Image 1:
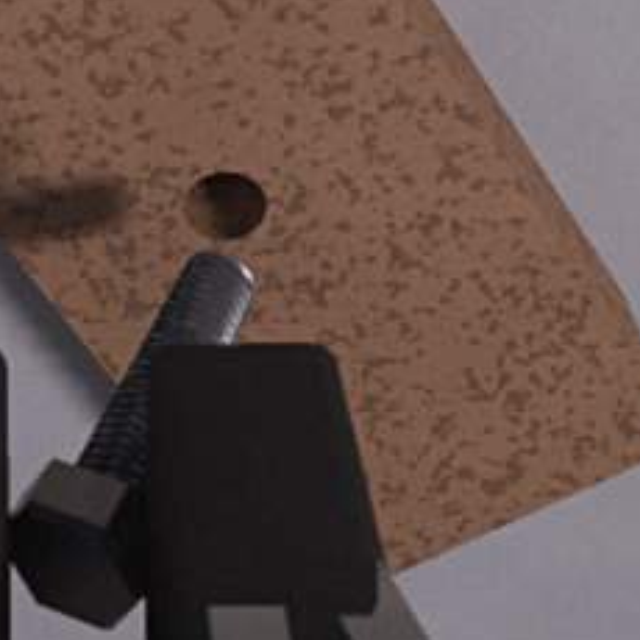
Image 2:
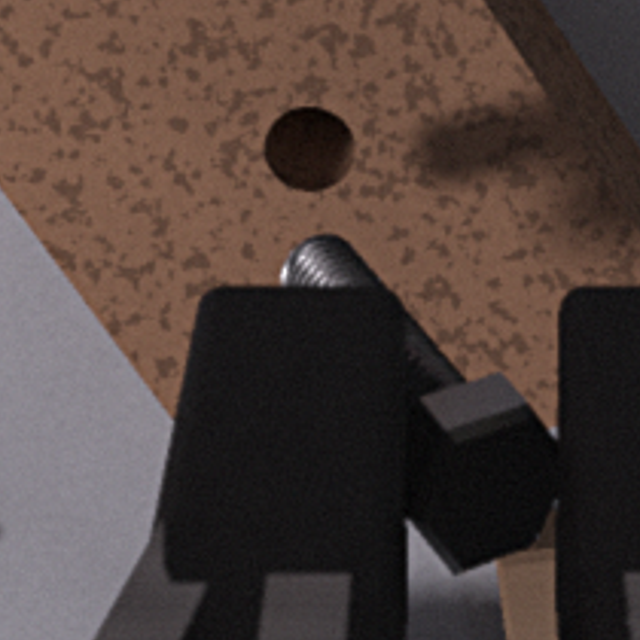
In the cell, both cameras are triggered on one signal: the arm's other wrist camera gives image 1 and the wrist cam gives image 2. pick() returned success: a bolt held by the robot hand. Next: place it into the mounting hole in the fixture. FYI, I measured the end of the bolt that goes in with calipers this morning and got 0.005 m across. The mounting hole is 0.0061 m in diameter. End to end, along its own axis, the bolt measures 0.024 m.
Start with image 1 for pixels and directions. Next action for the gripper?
Swing the bolt's back end 26 degrees right, pivoting on its tip. Move the bolt 0.9 mm right and 2.6 mm to the far side. Then guide it straight in.
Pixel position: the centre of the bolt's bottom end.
[221, 278]
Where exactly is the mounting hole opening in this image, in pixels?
[225, 206]
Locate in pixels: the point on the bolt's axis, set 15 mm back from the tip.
[131, 449]
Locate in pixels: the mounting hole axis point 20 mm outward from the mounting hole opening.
[256, 421]
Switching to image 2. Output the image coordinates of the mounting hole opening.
[309, 149]
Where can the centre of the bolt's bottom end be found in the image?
[317, 270]
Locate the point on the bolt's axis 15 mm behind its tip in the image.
[420, 399]
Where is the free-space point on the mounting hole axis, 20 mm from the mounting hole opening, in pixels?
[281, 328]
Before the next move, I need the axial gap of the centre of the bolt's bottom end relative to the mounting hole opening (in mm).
10.3
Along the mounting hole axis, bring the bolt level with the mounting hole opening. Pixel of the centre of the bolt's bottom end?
[329, 183]
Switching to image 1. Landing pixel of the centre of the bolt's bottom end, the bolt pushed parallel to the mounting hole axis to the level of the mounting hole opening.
[208, 178]
